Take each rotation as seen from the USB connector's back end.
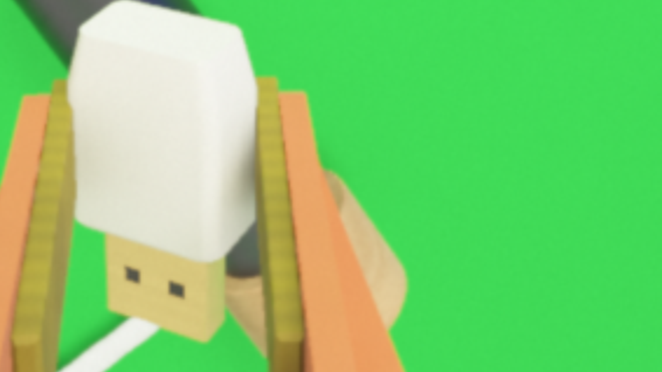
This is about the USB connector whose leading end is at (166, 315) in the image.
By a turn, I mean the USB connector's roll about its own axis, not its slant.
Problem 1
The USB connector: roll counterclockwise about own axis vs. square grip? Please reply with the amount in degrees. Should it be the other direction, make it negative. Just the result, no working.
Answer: -29
